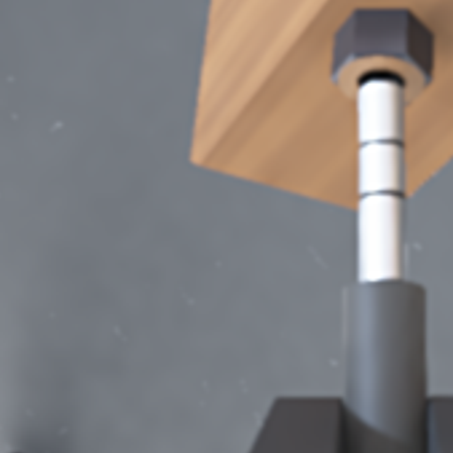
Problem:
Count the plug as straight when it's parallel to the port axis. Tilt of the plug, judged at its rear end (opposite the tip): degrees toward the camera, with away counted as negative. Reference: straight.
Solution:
-11°
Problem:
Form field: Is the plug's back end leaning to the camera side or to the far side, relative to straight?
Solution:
The back end leans 11° to the far side.
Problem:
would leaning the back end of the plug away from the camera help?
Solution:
no
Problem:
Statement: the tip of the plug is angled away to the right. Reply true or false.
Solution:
false
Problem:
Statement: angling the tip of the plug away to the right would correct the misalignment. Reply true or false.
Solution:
true
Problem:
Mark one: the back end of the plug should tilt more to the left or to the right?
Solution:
left
